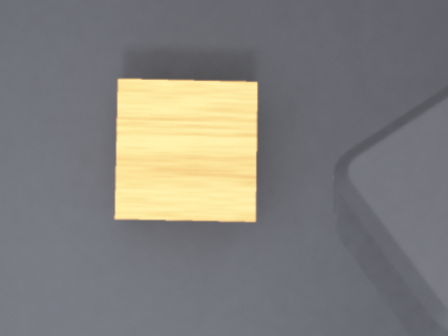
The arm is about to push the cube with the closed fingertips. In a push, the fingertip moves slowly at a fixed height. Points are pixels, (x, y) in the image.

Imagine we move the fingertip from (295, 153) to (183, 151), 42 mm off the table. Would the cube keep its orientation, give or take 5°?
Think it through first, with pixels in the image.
In the image, it goes mostly left.
The center of mass is at (183, 153).
The push's line passes through the center of mass.
Pushing left, through the center of mass, slides it with almost no turn.
Answer: Yes.
